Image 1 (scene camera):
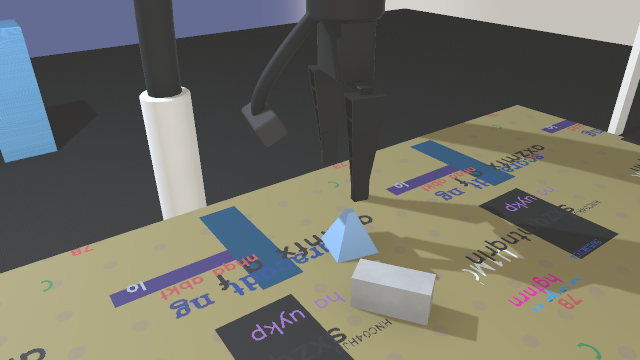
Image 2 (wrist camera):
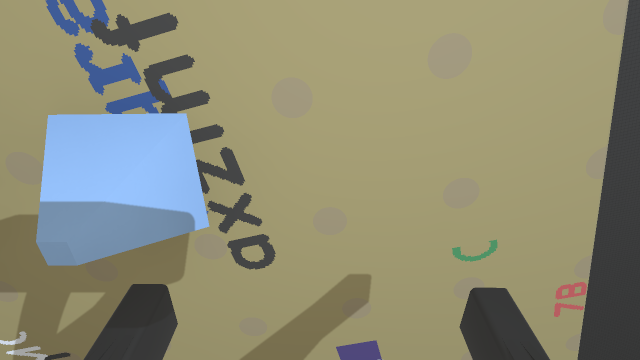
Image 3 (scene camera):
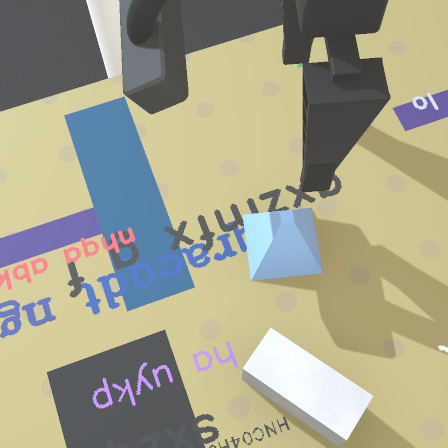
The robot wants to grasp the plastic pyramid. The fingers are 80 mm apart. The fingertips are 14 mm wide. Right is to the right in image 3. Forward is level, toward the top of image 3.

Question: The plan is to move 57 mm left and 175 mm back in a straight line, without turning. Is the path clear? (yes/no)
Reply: no
